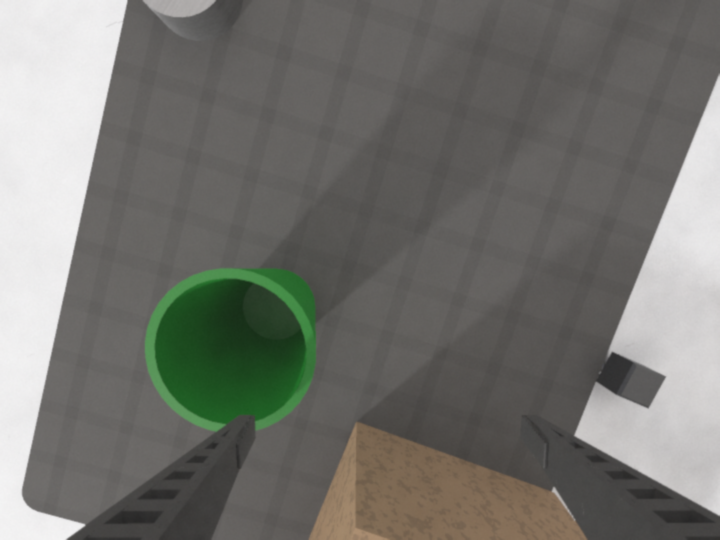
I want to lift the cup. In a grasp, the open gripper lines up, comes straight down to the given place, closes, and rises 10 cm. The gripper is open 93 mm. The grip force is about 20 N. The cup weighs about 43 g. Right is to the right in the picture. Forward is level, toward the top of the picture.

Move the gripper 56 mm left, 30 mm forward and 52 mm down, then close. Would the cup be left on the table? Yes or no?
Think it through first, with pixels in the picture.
Open fingertips: [165, 308] and [359, 308]
Their height above the table: 34 mm
Way in: clear.
The fingers overlap it by 44 mm from their tips.
Width at the pads: 59 mm
Once gripped, the pads press on it head-on.
Weight: about 43 g
Center of mass: [259, 323], 7 mm horizontally from the middle of where it's gripped
The pads can hold that.
Answer: No
